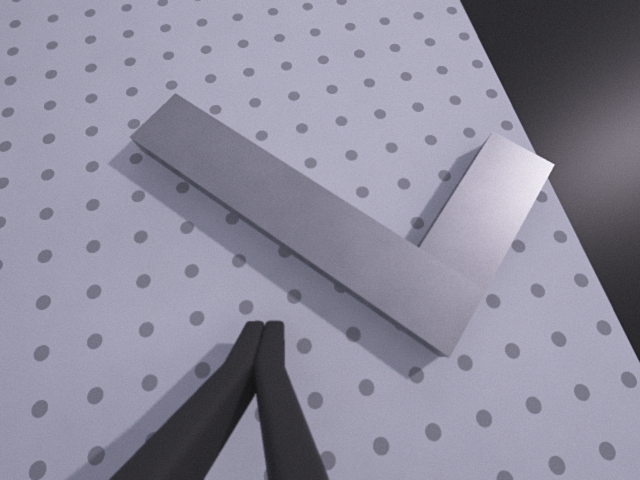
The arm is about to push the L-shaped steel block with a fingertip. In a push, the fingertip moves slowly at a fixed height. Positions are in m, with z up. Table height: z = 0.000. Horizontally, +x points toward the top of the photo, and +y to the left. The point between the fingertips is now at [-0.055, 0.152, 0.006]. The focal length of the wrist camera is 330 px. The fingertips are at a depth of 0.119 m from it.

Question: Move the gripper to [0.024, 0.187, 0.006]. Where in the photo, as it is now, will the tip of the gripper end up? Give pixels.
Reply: [194, 148]

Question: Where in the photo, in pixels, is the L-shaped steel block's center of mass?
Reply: [351, 212]

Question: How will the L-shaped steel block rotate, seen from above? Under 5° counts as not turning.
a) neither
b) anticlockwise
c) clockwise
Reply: c

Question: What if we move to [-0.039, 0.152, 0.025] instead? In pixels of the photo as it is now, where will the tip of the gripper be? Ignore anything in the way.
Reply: [259, 284]
